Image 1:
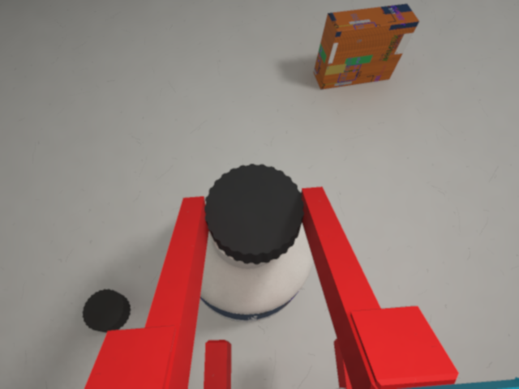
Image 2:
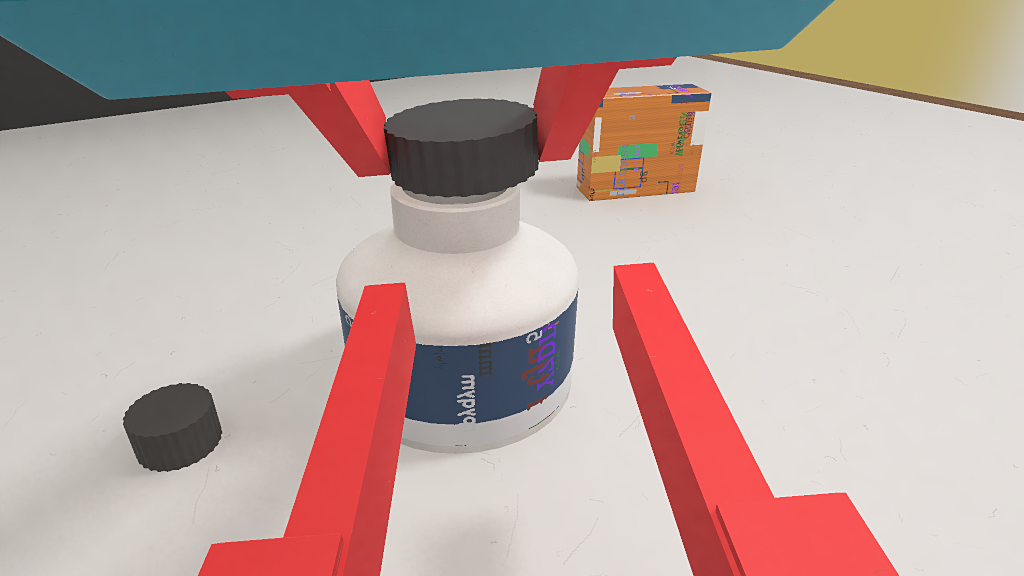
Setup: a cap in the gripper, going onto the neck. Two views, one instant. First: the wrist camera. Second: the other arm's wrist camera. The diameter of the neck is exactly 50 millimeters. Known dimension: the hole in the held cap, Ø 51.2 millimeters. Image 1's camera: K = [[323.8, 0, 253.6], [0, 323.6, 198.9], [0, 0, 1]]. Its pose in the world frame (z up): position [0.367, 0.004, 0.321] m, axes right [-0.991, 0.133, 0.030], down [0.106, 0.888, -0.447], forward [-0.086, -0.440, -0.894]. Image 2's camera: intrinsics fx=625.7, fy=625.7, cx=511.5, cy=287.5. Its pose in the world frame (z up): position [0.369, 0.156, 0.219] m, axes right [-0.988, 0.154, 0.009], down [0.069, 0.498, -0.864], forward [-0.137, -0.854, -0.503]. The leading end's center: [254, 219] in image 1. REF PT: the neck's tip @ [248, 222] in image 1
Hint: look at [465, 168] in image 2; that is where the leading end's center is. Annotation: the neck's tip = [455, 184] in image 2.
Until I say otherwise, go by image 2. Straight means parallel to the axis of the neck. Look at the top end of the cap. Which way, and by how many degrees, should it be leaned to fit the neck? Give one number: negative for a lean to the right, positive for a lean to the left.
-3.6°
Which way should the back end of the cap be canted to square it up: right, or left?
It should be canted right.
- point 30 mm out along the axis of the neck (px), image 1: [249, 201]
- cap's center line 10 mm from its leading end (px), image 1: [254, 212]
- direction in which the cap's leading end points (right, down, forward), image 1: [0.03, 0.44, 0.90]
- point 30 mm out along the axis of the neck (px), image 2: [452, 105]
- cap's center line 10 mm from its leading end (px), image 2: [462, 143]
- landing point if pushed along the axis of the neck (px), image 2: [465, 184]
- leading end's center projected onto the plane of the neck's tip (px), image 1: [254, 223]
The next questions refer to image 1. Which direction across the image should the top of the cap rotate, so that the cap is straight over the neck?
Right
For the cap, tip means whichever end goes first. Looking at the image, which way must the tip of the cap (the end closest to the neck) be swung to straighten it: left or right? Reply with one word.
left
